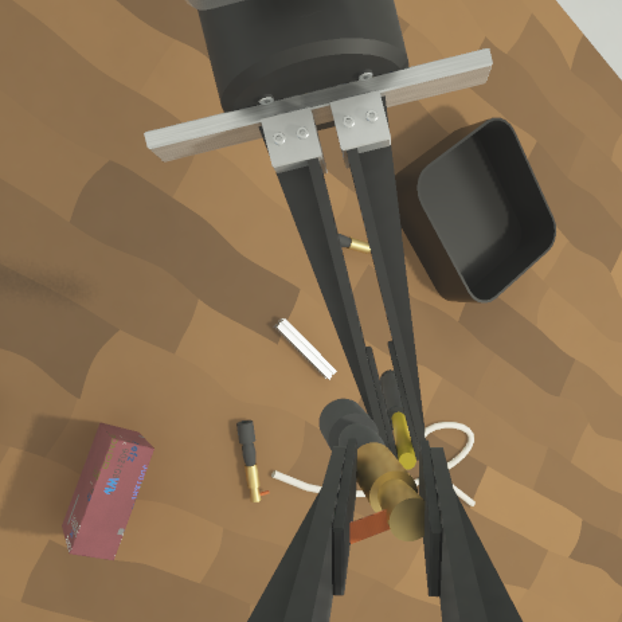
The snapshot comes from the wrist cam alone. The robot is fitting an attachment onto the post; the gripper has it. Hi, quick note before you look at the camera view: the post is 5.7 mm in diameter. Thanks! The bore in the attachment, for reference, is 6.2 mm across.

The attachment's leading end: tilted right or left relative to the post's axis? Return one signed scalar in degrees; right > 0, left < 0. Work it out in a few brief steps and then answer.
Leading end at (342, 421)
50 mm back along its center line: (385, 483)
If it were straight, that would be at (333, 474)
The difference has a component of 52.7 px right
At about 4.65 px/mm, that's 52.7 / 4.65 = 11.3 mm
Its back end leans asin(11.3 / 50) = 13° that way, so its leading end points left
Final answer: -13
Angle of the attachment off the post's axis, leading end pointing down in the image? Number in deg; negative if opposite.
-3
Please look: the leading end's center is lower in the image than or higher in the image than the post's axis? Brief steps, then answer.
Leading end at (342, 421), post at (407, 461)
Gap along the axis ≈ 23.7 mm
Pushed straight on, it lands at (344, 404)
Its miss has a component of 57.1 px up in the image
Scale that way ≈ 2.97 px/mm
Offset = 57.1 / 2.97 = 19.2 mm
Final answer: Higher
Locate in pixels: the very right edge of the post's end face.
(416, 461)
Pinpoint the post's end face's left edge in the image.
(398, 461)
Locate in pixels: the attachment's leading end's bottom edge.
(342, 443)
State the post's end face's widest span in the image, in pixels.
17 px
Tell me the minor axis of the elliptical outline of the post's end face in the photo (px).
17 px
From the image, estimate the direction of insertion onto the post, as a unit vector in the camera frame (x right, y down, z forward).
[-0.03, -0.14, 0.99]
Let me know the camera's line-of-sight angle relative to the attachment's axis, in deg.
19 degrees
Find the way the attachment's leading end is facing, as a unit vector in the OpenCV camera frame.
[-0.26, -0.18, 0.95]
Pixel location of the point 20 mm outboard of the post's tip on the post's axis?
(411, 480)
